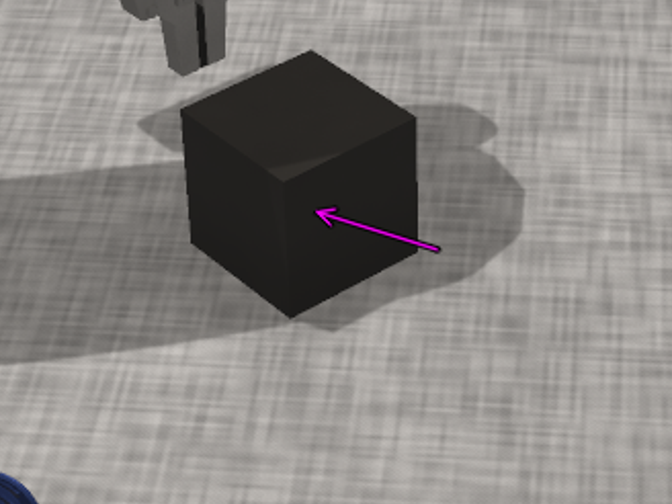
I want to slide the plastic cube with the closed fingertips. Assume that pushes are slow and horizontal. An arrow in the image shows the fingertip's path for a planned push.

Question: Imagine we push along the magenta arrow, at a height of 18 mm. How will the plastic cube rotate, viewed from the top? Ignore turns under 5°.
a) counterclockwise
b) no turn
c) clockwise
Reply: b
